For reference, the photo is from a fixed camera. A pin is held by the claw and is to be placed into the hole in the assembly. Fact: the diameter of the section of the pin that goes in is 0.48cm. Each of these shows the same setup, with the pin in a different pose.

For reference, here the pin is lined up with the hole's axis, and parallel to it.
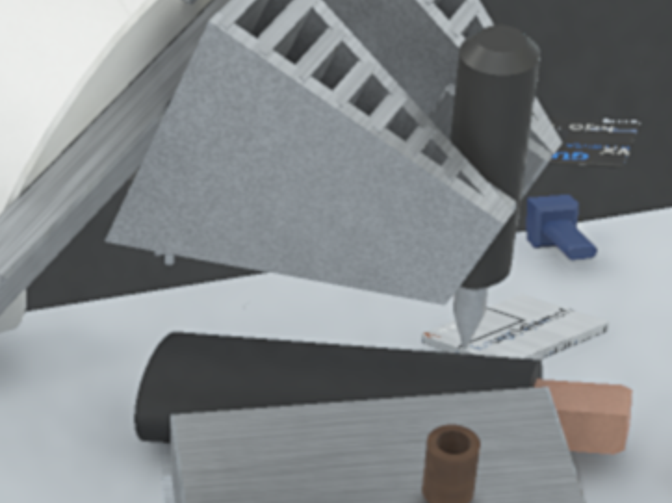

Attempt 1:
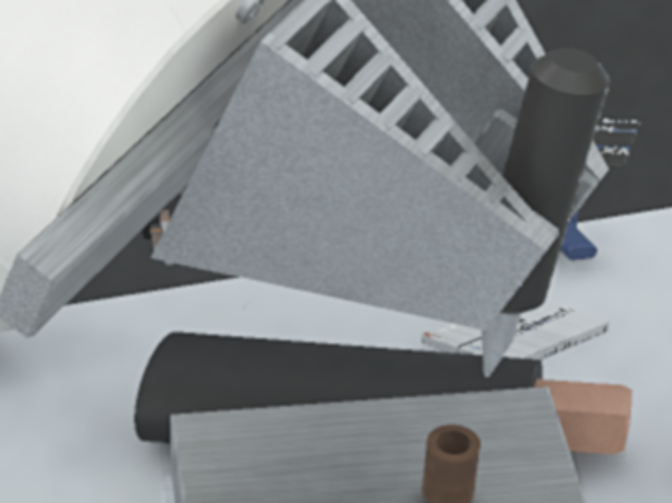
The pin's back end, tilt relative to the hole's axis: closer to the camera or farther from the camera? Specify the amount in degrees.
Farther, 5°
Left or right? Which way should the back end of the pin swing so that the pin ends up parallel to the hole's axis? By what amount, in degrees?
Left, 7°
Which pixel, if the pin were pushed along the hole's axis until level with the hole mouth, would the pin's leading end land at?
[477, 449]
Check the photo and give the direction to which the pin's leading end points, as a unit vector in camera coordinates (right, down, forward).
[-0.12, 0.73, 0.68]
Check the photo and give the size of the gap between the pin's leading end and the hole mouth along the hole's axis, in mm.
15.0 mm

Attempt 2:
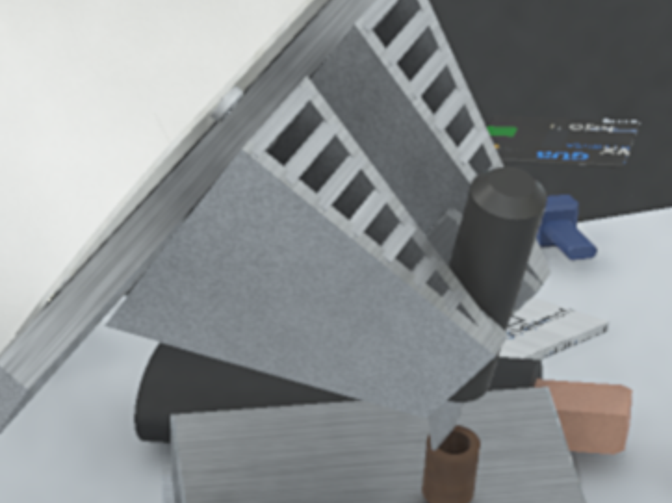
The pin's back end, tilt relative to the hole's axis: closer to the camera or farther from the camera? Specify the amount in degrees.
Closer, 2°
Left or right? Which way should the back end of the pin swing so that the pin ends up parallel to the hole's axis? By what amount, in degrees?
Left, 7°
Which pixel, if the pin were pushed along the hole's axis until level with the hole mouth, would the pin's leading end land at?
[433, 454]
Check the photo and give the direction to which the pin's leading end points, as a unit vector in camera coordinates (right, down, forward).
[-0.10, 0.64, 0.76]
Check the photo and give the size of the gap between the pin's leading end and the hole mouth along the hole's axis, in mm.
1.2 mm

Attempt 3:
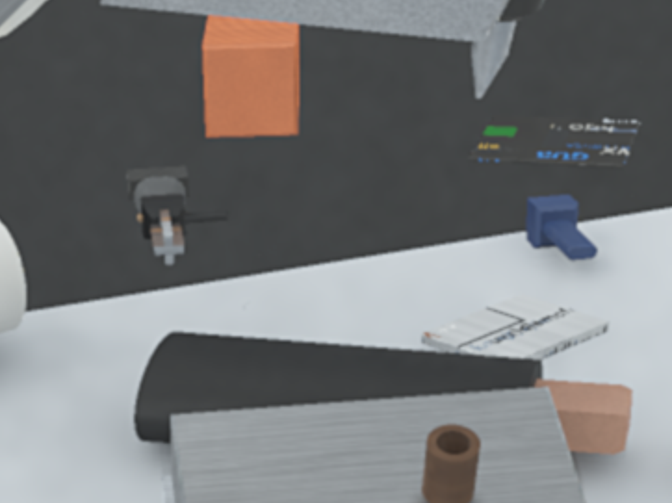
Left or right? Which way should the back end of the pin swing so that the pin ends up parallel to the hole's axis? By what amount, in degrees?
Left, 6°
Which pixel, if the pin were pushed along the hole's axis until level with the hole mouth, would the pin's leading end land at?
[440, 438]
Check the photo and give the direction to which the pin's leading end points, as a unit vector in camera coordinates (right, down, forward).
[-0.09, 0.67, 0.74]
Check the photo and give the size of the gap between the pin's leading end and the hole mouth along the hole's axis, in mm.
61.1 mm

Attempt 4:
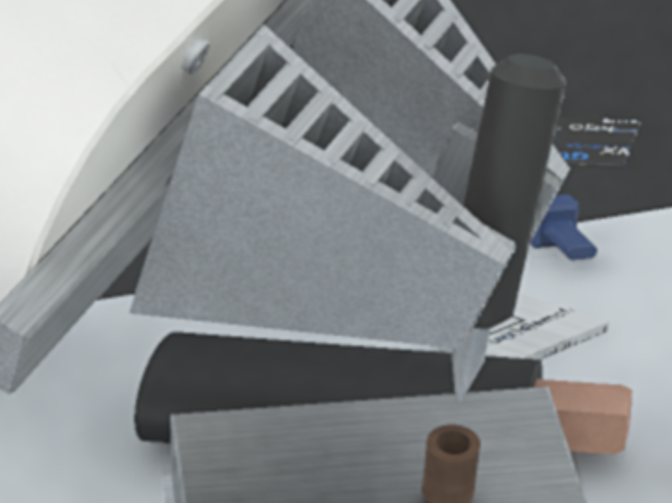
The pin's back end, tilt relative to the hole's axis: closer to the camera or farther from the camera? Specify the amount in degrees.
Farther, 17°
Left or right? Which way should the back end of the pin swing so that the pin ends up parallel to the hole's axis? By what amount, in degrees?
Left, 5°
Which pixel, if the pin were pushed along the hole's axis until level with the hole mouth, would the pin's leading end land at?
[452, 450]
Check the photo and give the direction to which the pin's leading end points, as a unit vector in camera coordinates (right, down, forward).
[-0.12, 0.85, 0.52]
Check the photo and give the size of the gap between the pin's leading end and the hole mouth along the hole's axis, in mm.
10.1 mm

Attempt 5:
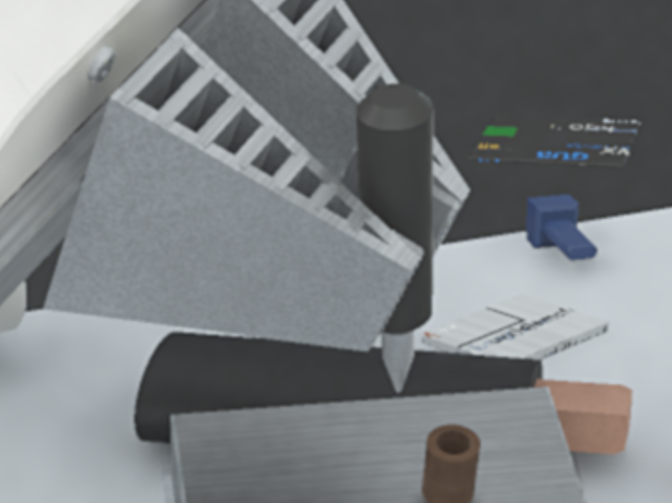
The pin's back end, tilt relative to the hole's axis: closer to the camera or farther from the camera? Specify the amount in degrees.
Farther, 1°
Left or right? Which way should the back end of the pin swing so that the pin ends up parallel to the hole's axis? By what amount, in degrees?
Right, 4°
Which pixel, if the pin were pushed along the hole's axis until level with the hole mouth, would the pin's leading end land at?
[395, 422]
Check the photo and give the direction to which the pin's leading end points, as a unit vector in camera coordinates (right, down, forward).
[0.09, 0.70, 0.70]
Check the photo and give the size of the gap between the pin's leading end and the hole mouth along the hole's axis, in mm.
6.5 mm

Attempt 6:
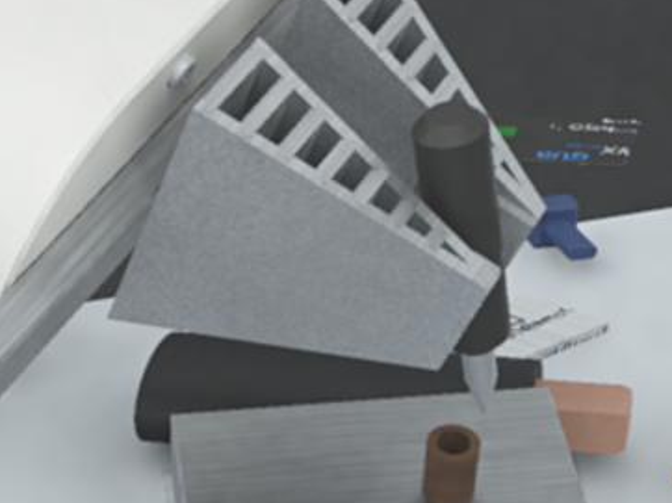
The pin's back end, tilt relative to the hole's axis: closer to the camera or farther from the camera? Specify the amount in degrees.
Farther, 2°
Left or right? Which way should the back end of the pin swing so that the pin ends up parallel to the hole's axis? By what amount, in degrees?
Right, 11°
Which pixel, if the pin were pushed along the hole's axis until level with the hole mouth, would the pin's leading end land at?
[480, 451]
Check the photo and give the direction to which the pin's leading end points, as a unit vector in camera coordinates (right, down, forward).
[0.20, 0.72, 0.67]
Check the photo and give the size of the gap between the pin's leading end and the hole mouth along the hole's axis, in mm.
7.8 mm

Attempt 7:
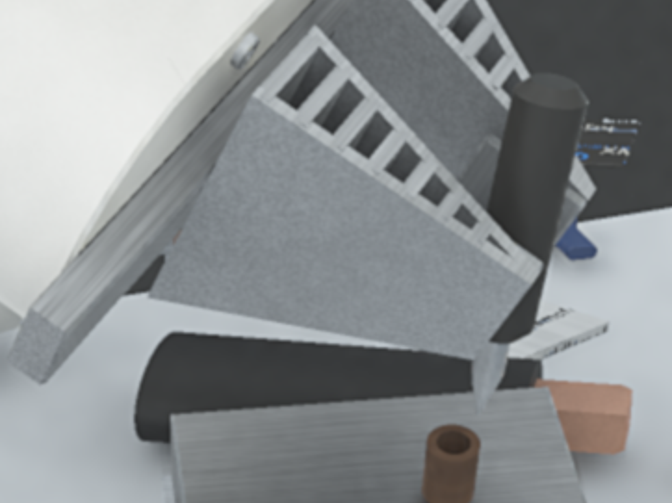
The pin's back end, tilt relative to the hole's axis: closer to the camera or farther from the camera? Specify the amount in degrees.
Farther, 15°
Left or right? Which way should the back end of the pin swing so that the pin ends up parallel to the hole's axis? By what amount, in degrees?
Left, 5°
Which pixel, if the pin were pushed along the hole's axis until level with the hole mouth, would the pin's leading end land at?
[473, 448]
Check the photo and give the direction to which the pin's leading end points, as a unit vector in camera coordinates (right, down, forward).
[-0.12, 0.84, 0.54]
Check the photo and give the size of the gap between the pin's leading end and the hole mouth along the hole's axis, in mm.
7.2 mm
